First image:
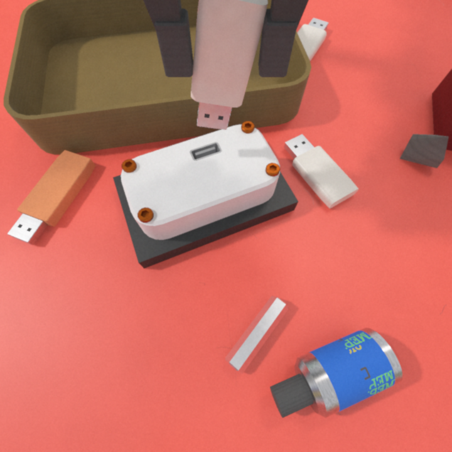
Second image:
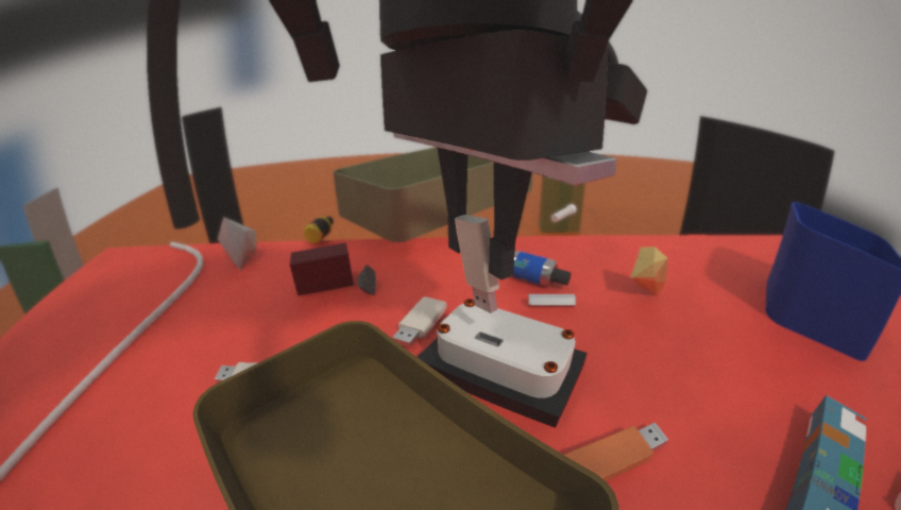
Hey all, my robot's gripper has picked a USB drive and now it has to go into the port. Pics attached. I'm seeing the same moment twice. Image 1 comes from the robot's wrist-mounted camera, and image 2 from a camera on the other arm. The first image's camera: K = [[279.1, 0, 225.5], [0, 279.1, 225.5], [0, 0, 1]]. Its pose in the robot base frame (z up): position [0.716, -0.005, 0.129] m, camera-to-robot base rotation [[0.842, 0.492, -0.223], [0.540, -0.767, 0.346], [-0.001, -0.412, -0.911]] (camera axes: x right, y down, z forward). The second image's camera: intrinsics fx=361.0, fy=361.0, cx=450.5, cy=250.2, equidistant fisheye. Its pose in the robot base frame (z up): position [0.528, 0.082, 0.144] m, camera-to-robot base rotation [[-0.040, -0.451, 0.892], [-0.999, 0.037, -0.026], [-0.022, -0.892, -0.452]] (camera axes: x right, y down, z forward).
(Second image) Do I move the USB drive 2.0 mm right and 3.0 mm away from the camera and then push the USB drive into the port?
No. That move goes the wrong way. Swing the USB drive's tail end 10 degrees right and 5 degrees toward the camera, pivoting on its tip. Turn it 23 degrees counterclockwise, as seen from its tail end. Shift the USB drive 2.0 mm right and 3.0 mm toward the camera. Then push it straight in.
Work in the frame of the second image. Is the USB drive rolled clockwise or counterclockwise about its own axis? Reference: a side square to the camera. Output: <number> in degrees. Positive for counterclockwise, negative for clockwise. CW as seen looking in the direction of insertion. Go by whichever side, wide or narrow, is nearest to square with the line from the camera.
35
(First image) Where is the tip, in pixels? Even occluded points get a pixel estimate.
[211, 124]
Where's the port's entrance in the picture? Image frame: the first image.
[205, 151]
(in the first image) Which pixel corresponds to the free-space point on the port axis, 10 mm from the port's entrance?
[204, 135]
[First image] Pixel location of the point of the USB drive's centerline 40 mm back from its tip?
[231, 11]
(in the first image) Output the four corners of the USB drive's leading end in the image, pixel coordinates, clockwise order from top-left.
[197, 118], [226, 122], [226, 130], [196, 126]
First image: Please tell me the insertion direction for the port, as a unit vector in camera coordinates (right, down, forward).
[0.00, 0.41, 0.91]
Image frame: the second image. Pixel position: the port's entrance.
[489, 339]
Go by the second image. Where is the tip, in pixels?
[486, 307]
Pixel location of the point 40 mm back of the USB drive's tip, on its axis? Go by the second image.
[472, 228]
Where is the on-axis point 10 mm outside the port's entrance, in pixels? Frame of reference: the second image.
[489, 323]
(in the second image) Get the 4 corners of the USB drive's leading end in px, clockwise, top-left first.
[474, 305], [482, 302], [498, 309], [490, 314]
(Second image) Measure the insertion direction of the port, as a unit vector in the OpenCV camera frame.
[0.02, 0.89, 0.45]
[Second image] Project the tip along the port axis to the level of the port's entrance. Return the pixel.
[485, 335]
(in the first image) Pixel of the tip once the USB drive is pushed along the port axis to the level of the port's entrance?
[213, 152]
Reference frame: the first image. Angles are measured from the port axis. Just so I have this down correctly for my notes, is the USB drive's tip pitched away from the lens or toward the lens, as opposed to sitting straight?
Toward
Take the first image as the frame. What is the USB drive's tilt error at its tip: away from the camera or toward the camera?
The tip is off by 3° toward the camera.
